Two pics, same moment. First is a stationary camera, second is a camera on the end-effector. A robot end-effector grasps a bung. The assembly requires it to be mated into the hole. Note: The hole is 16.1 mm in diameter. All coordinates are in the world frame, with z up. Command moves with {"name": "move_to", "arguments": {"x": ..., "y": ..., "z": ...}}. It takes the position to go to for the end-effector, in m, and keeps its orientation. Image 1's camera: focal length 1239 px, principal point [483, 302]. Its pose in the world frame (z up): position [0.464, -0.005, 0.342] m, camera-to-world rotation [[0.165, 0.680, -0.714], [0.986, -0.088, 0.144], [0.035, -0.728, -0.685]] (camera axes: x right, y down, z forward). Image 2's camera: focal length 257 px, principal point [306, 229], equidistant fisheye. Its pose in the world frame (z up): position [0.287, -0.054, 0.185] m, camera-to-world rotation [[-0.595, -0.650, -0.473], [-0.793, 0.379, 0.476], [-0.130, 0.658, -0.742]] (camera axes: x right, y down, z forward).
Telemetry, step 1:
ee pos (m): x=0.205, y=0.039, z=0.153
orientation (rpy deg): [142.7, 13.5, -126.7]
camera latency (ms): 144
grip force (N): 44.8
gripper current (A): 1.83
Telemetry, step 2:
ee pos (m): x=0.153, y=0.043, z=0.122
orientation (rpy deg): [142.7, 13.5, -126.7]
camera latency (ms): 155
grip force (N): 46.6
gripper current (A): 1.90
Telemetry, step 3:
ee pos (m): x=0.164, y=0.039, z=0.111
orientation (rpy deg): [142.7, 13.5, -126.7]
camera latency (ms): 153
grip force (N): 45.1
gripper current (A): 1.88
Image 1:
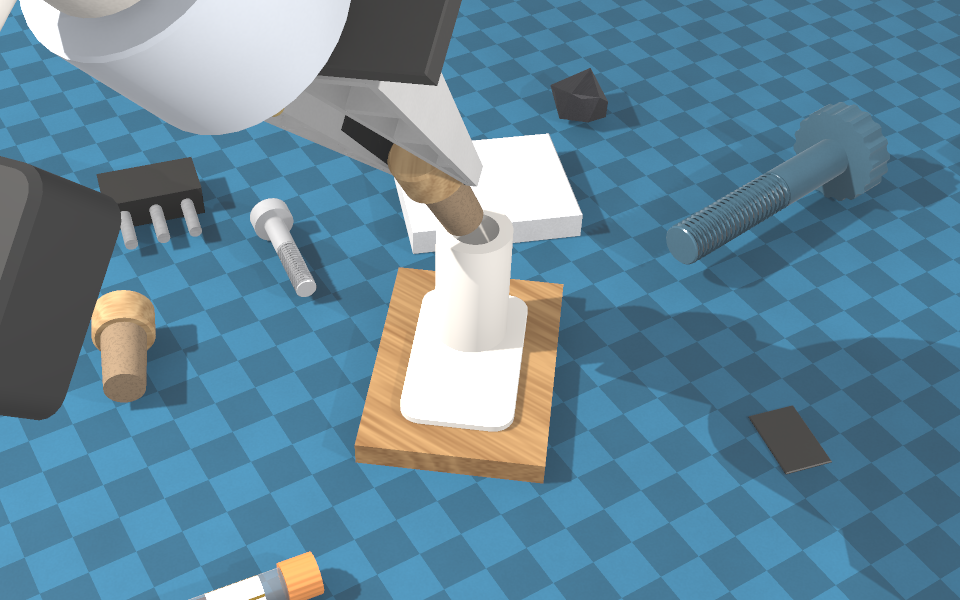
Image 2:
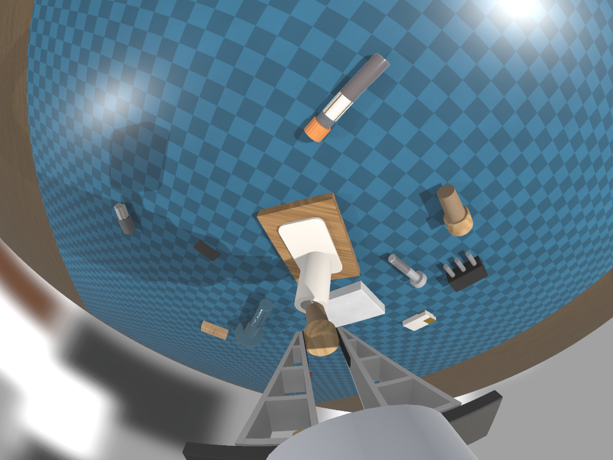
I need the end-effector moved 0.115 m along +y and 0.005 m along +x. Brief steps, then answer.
Now at x=0.164, y=0.039, z=0.111
Move by x=0.005, y=0.115, z=0.000
x: 0.164 + 0.005 = 0.169
y: 0.039 + 0.115 = 0.154
z: 0.111 + 0.000 = 0.111
Answer: {"name": "move_to", "arguments": {"x": 0.169, "y": 0.154, "z": 0.111}}
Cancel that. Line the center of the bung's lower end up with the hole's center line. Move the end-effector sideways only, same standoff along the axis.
{"name": "move_to", "arguments": {"x": 0.165, "y": 0.043, "z": 0.111}}
